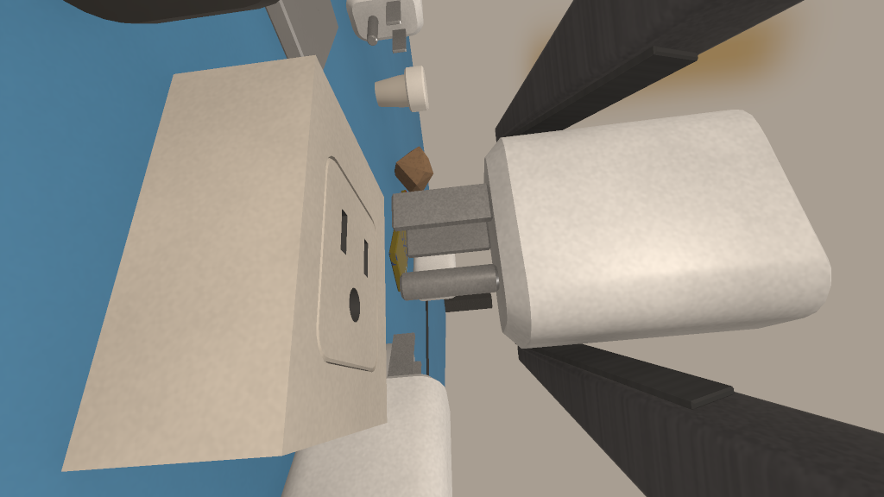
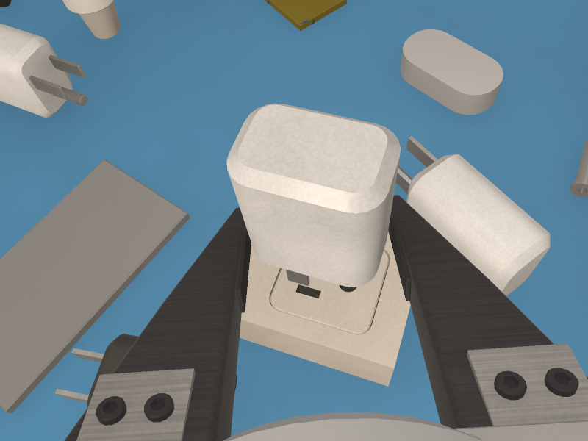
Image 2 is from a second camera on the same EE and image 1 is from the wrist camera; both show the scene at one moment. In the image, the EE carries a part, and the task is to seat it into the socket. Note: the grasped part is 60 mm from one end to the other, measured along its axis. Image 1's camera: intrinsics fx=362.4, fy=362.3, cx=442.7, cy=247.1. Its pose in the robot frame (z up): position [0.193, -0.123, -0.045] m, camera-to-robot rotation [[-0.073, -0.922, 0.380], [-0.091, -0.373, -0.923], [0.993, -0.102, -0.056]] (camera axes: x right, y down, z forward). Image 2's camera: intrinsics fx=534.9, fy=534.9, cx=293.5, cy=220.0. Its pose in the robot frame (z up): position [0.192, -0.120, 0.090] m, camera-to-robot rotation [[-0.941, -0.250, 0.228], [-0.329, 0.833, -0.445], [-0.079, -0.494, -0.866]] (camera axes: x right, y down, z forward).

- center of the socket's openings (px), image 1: [355, 272]
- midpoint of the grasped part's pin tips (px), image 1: [400, 254]
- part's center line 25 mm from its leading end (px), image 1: [543, 240]
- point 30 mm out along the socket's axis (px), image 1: [524, 255]
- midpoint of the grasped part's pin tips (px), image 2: [322, 267]
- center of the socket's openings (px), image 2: [330, 278]
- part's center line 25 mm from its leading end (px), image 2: [318, 227]
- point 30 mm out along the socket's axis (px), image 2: [328, 232]
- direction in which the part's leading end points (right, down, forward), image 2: [0.08, 0.49, 0.87]
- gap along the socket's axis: 0.84 cm
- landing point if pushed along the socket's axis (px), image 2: [323, 278]
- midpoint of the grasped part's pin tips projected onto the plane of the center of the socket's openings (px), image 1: [354, 259]

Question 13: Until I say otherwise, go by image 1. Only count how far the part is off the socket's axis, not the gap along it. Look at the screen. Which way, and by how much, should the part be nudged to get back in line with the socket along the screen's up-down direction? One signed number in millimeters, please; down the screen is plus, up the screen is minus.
+2.3 mm

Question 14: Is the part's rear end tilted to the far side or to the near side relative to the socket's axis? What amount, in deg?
near side, 0.3°

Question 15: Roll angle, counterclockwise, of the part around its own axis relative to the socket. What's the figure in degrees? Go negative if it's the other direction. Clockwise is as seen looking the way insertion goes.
0.0
